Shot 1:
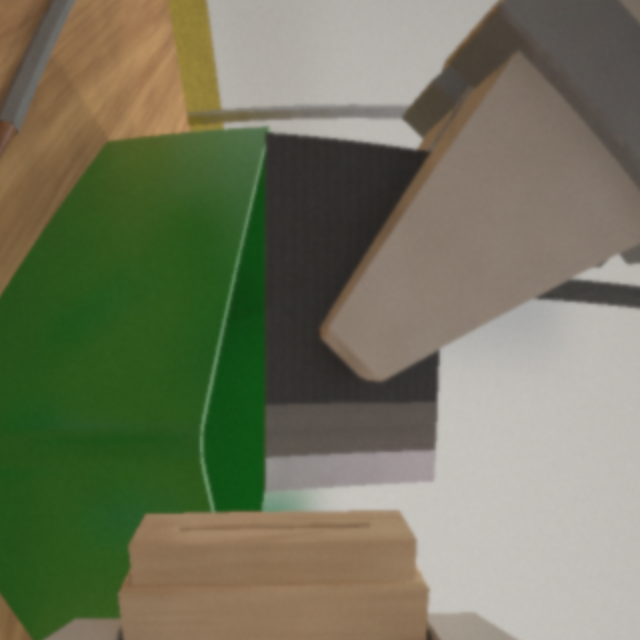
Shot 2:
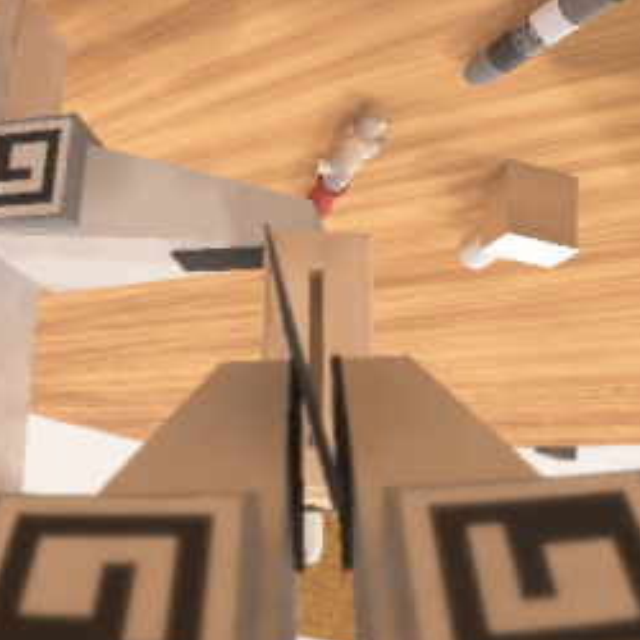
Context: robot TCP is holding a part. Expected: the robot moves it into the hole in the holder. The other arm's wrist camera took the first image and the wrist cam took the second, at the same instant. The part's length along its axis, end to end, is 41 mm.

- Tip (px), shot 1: [353, 485]
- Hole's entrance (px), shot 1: [272, 525]
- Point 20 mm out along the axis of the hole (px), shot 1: [270, 360]
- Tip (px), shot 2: [310, 426]
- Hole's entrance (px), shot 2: [315, 355]
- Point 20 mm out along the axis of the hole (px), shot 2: [308, 314]
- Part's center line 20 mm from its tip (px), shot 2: [307, 401]
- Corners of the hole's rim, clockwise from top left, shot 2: [310, 268], [322, 268], [321, 446], [308, 446]
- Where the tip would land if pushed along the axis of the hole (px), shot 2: [312, 432]
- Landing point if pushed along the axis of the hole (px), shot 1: [352, 525]

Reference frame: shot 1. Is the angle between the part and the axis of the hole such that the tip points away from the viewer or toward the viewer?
Toward

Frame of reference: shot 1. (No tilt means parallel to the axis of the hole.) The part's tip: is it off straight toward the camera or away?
Toward, by 2°.

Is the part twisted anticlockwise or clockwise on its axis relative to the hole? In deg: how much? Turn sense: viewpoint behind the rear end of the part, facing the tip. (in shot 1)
16 degrees anticlockwise

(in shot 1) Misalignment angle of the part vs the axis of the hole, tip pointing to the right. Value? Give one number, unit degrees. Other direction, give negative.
-1

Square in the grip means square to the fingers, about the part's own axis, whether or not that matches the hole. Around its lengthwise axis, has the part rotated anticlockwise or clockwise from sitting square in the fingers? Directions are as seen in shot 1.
Anticlockwise

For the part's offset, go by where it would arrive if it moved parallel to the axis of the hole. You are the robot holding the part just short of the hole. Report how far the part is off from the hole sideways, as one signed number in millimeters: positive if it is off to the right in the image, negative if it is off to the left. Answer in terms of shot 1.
+10 mm

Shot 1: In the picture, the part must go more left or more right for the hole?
More left
